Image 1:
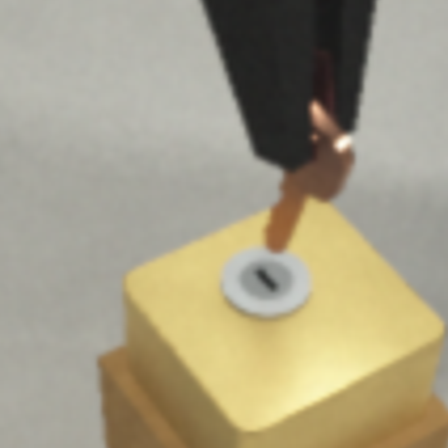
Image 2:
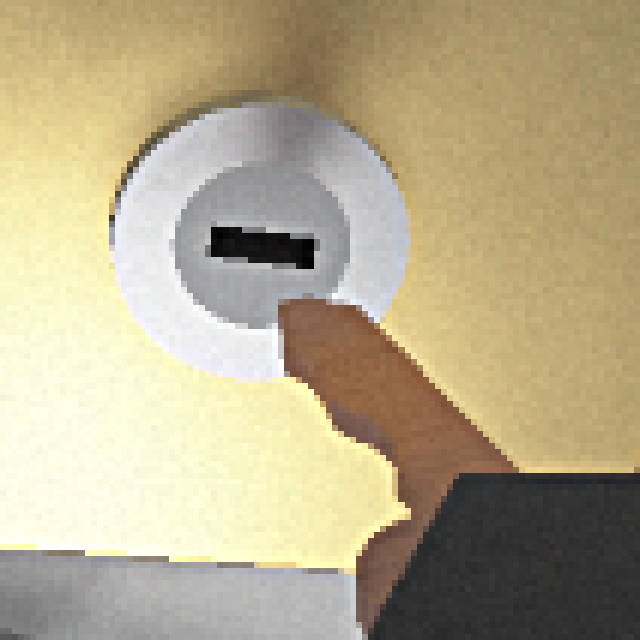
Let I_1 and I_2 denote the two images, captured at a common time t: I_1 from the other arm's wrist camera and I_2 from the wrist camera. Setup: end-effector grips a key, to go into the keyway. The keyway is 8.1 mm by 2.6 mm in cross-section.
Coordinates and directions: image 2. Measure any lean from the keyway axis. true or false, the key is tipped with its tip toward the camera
true
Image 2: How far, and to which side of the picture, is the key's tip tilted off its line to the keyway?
13.6° to the left
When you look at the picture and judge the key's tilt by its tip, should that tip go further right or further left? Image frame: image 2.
The tip should go further right.
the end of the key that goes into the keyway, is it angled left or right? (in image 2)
left
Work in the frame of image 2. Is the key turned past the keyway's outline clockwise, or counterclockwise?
counterclockwise
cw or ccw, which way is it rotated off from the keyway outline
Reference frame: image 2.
ccw
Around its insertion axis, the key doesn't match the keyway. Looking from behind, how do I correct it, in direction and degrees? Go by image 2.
Clockwise by 13.0°
